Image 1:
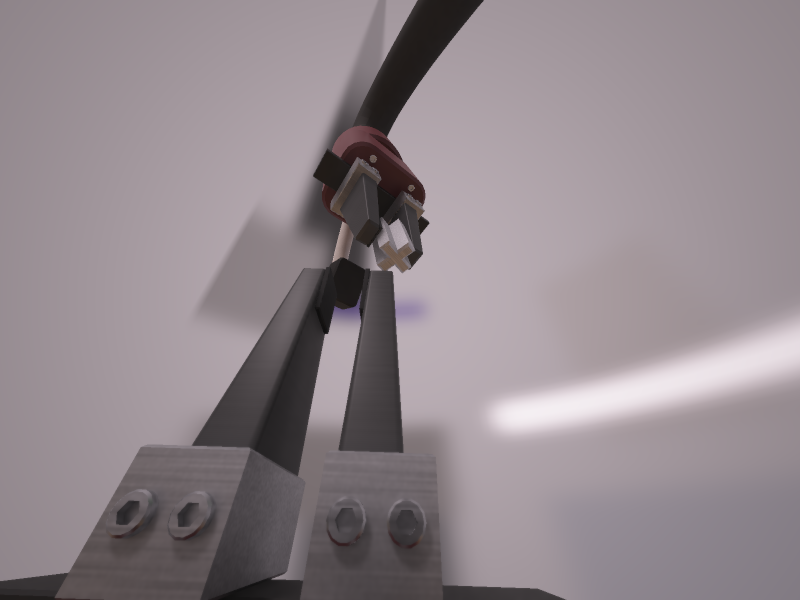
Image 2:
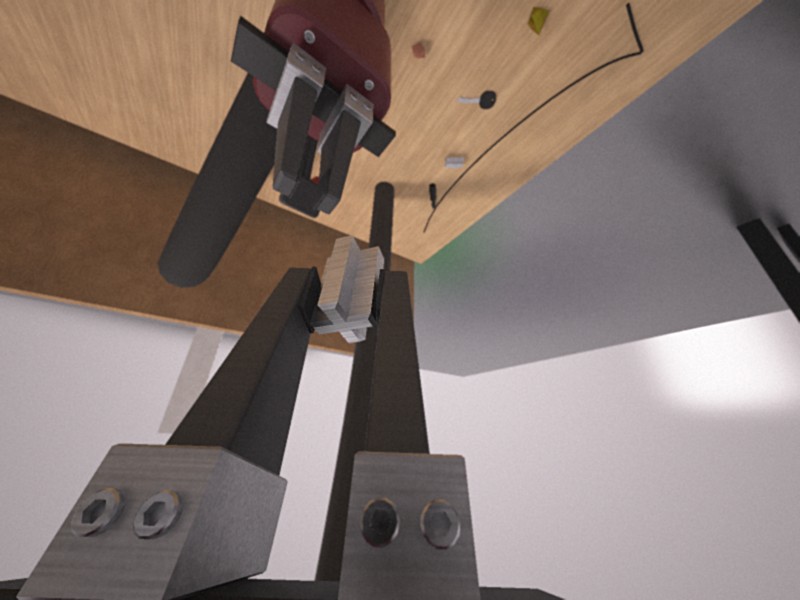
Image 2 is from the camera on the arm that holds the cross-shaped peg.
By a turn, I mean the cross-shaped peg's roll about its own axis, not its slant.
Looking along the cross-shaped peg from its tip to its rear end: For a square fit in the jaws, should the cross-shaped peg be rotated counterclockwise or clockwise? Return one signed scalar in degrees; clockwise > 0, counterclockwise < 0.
-18

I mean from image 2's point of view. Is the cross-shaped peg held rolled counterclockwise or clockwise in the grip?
counterclockwise

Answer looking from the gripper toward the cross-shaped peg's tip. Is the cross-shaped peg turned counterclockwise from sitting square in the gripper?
yes

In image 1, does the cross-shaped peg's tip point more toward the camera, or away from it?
toward

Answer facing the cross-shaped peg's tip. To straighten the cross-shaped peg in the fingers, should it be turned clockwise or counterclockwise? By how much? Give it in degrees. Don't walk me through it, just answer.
counterclockwise, 18°
